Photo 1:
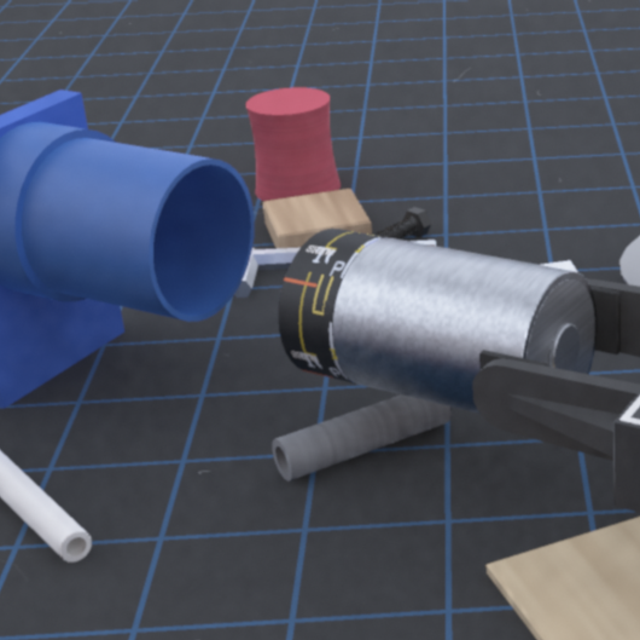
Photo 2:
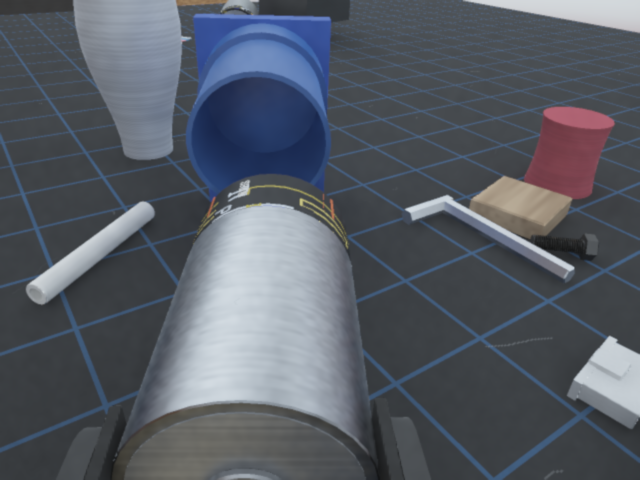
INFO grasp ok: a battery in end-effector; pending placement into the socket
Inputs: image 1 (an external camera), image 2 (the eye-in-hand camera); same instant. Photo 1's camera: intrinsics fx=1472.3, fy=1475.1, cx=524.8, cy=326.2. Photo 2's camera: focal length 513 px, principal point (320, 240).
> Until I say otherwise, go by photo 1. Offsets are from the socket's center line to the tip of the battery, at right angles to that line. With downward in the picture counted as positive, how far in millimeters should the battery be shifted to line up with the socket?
-7.9 mm
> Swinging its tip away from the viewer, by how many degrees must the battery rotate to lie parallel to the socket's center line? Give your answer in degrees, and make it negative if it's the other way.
-3
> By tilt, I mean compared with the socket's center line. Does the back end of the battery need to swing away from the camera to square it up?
Yes
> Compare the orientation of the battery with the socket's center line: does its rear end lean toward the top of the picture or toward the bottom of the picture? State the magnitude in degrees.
0°
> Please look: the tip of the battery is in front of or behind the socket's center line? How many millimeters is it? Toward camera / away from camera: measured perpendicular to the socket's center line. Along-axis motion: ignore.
behind, 9.1 mm
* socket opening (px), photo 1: (204, 240)
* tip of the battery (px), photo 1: (323, 300)
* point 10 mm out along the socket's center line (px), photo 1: (239, 247)
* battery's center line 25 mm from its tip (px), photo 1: (416, 320)
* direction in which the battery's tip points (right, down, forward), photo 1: [-0.87, -0.18, 0.47]
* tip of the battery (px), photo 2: (273, 240)
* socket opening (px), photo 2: (259, 144)
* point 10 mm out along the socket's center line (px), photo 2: (258, 160)
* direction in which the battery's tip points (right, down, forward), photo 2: [-0.02, -0.51, 0.86]
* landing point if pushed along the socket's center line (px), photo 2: (275, 184)
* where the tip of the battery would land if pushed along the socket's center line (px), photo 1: (221, 279)
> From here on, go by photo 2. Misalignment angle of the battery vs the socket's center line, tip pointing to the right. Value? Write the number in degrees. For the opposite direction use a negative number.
3
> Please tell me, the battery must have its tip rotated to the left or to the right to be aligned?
To the left.
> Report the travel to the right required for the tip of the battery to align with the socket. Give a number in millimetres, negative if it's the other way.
-4.6
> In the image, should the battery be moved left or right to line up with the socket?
Left
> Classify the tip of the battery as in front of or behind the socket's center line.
behind
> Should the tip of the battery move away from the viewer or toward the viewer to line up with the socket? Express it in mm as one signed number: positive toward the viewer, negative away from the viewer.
11.1
